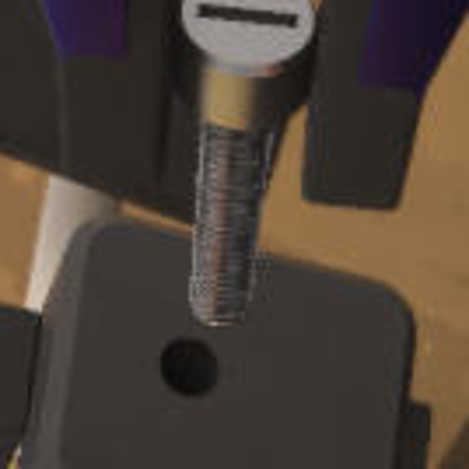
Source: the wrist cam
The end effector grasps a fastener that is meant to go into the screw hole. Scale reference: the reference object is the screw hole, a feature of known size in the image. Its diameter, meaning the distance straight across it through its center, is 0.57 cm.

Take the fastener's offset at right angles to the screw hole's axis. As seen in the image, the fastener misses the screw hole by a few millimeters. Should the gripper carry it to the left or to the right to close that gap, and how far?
To the right, 2.1 mm
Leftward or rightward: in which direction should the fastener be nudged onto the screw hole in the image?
Rightward
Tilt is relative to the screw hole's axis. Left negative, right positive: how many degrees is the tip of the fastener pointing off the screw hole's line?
11.2°
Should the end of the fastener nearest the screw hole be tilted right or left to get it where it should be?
left
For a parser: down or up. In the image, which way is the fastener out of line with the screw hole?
down
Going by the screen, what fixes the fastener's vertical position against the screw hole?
Bring it higher
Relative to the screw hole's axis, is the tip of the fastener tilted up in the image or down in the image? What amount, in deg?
Down, 17.8°
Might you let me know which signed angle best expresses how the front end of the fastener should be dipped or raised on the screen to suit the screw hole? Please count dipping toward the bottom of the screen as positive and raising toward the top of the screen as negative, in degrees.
-17.8°
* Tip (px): [220, 303]
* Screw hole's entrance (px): [189, 367]
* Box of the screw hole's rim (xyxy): [159, 337, 219, 397]
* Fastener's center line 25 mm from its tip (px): [245, 42]
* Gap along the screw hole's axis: 17.8 mm
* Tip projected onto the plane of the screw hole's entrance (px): [167, 378]
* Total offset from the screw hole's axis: 2.4 mm
